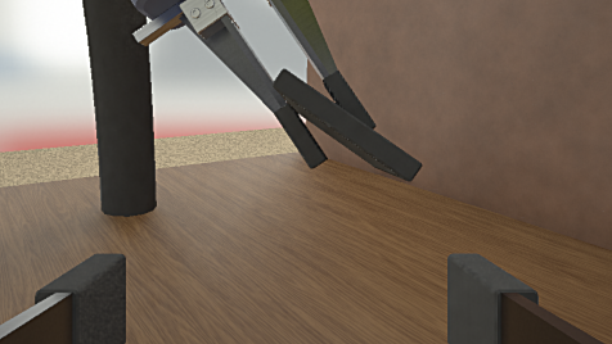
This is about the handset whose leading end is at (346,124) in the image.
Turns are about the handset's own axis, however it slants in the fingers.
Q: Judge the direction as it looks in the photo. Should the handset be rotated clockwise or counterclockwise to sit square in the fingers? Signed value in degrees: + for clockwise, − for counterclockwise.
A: +21

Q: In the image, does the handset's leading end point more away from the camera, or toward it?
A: Toward

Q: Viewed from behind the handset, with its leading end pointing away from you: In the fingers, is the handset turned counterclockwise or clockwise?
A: Clockwise

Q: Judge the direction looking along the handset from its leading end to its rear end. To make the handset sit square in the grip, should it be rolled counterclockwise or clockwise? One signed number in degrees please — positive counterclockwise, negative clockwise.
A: -21

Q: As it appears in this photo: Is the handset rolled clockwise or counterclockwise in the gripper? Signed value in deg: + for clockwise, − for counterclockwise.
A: -21
